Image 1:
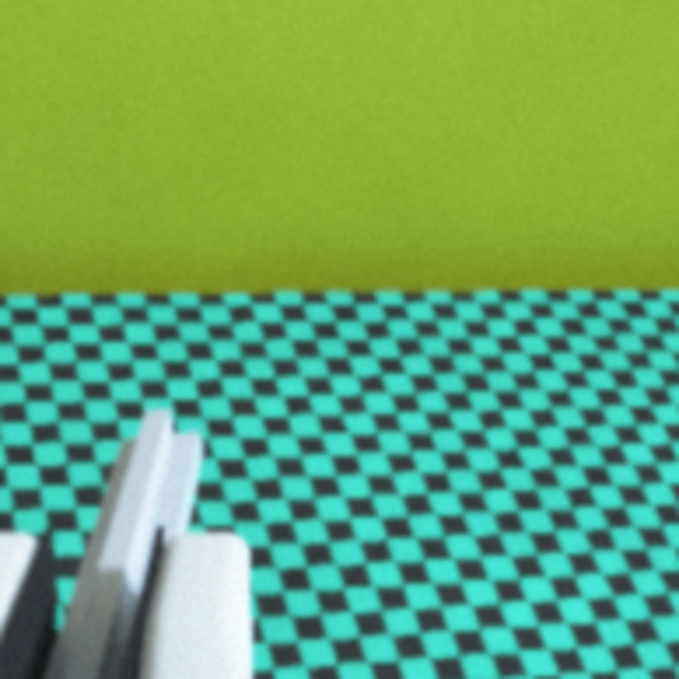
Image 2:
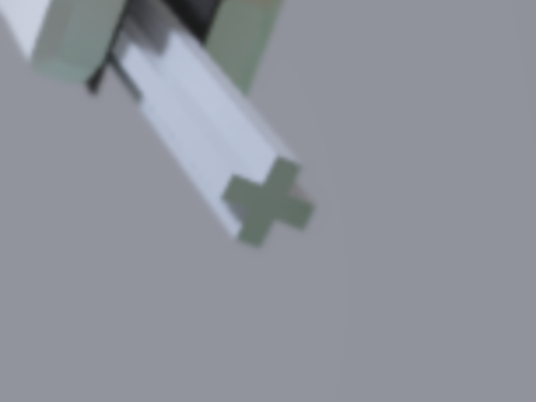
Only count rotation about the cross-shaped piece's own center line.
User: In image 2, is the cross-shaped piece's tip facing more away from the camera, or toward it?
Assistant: Toward

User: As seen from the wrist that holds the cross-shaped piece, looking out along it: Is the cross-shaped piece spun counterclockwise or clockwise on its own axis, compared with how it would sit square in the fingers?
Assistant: Counterclockwise
